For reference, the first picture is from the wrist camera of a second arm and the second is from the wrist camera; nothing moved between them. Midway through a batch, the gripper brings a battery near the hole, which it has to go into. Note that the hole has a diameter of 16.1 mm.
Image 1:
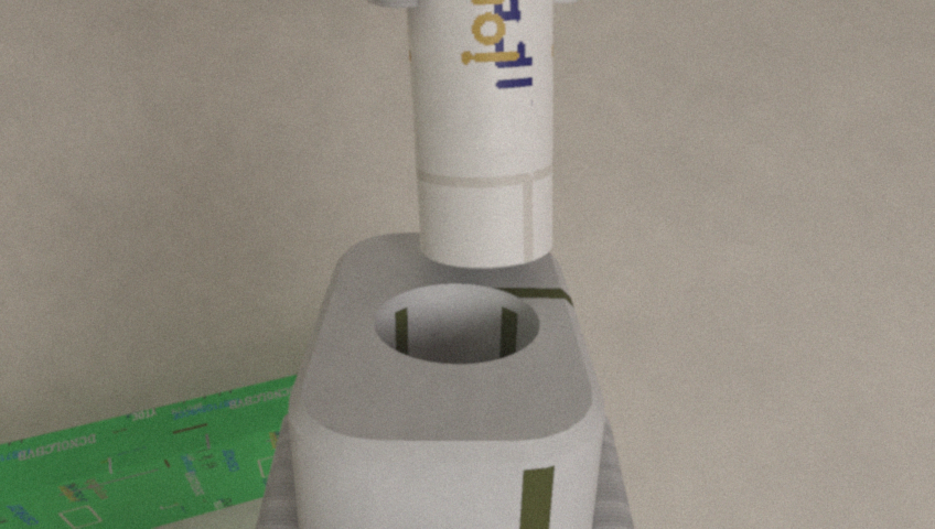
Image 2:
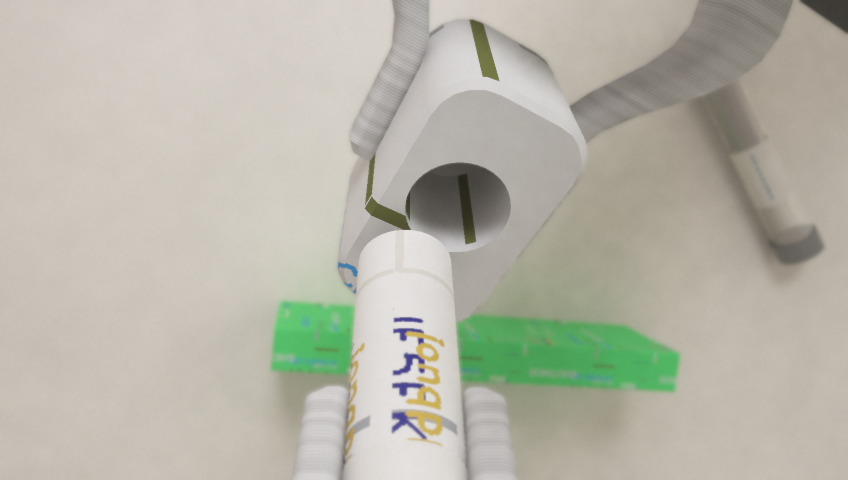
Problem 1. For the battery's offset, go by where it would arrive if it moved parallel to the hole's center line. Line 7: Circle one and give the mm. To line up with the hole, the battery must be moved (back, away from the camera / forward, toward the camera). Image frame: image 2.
Forward, toward the camera, 7.7 mm
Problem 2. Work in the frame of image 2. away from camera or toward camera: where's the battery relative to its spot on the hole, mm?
away from camera, 7.7 mm
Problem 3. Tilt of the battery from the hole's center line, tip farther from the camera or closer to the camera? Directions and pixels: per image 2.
Closer
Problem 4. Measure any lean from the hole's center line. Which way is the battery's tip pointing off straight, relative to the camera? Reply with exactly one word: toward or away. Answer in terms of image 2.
toward
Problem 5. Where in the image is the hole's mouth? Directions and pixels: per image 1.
(457, 319)
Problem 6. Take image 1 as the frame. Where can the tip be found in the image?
(486, 248)
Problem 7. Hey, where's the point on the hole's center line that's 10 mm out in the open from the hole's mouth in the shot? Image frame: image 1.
(458, 223)
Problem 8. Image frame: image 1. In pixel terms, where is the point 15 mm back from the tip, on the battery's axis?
(482, 109)
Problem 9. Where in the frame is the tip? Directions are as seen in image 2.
(404, 263)
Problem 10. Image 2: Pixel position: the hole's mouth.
(457, 209)
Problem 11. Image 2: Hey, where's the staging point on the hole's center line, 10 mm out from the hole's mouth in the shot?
(461, 247)
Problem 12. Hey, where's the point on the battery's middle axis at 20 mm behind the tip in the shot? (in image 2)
(404, 366)
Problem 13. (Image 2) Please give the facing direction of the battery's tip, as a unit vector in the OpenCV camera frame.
[-0.02, -0.66, 0.76]
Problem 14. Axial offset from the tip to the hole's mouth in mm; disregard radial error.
2.9 mm
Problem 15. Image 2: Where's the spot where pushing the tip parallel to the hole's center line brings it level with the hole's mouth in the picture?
(405, 252)
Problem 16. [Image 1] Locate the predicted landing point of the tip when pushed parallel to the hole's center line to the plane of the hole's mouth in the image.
(485, 272)
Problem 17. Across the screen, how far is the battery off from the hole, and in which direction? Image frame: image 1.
2.8 mm to the right
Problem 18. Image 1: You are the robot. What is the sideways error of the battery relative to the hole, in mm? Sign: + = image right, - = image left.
+2.8 mm
